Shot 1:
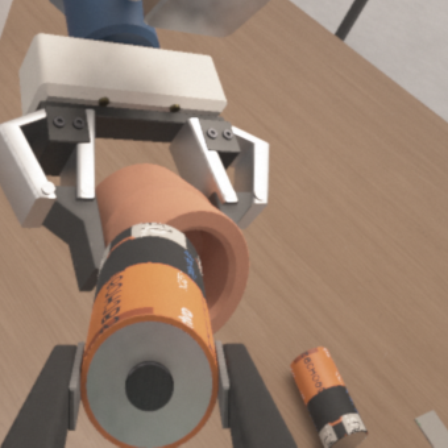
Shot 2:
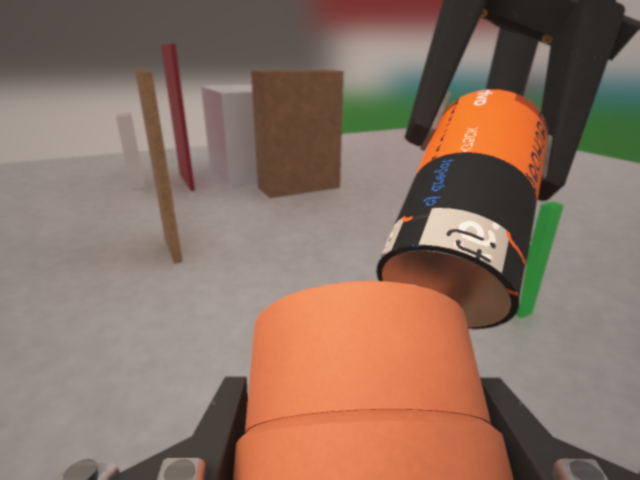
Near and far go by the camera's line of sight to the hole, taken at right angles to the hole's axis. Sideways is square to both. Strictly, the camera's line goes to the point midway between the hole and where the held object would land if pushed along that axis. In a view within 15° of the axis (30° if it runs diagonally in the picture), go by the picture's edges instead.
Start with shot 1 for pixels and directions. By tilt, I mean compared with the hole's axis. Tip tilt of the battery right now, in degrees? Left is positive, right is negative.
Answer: -16°
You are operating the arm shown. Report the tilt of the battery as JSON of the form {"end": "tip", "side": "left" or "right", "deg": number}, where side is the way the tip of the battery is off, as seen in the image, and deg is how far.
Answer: {"end": "tip", "side": "right", "deg": 16}
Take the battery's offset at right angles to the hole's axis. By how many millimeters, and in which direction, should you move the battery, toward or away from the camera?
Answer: 19 mm away from the camera
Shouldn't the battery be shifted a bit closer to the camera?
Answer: No
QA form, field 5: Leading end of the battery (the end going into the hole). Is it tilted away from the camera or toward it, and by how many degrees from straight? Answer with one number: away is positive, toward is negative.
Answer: 20°
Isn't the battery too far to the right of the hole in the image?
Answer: No
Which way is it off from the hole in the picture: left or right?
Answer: Left
